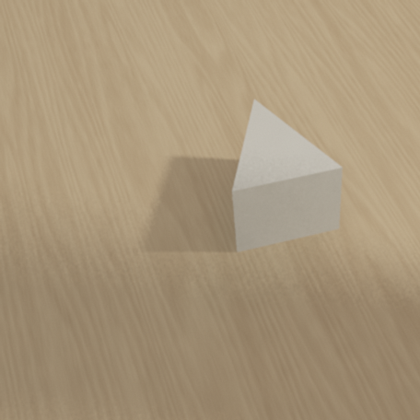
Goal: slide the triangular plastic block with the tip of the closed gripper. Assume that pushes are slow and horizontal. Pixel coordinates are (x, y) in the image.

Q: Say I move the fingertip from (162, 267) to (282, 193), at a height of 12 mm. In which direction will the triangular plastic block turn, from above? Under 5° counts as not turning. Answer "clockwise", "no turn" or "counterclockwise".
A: counterclockwise
